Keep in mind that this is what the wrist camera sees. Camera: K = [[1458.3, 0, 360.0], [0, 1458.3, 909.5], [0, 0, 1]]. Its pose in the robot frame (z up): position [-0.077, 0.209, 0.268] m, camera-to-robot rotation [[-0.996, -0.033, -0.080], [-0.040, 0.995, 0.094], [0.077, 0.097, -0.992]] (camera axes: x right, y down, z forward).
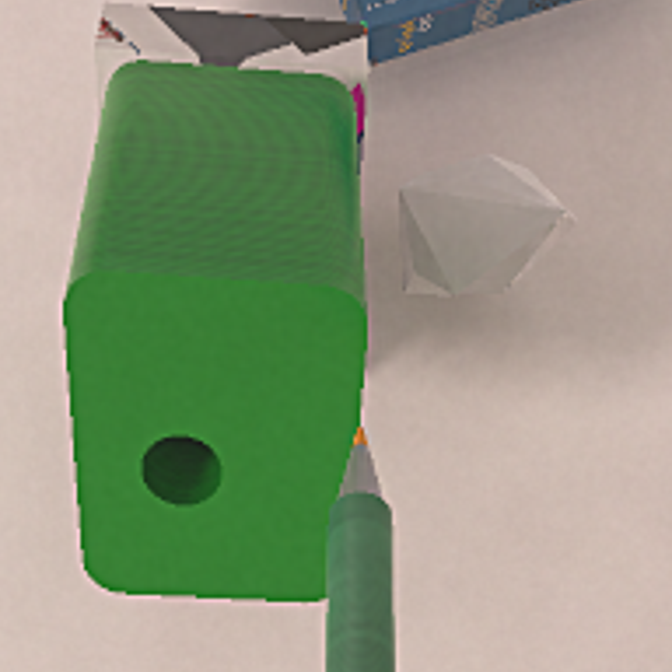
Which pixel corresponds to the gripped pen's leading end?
(360, 430)
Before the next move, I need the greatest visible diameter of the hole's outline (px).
82 px
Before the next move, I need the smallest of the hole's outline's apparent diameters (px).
69 px
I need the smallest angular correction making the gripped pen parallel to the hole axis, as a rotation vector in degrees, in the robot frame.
[4, -1, 1]
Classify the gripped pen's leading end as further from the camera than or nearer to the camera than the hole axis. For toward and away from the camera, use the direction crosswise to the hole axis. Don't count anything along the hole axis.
nearer
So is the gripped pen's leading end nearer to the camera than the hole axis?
yes
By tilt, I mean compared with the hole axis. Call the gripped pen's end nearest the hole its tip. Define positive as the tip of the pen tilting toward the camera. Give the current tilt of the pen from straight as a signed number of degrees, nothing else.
3.6
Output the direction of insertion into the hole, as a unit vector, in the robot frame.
[0.00, -0.71, -0.70]
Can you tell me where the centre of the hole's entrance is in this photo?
(181, 471)
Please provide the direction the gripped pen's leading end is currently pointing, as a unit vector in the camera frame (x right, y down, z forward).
[0.00, -0.81, 0.58]
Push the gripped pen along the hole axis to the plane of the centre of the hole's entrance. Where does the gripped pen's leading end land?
(358, 390)
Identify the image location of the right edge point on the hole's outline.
(222, 473)
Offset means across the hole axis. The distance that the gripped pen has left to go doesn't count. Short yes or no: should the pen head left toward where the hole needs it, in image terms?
Yes
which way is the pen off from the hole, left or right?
right
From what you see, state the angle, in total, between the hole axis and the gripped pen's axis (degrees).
3.8 degrees
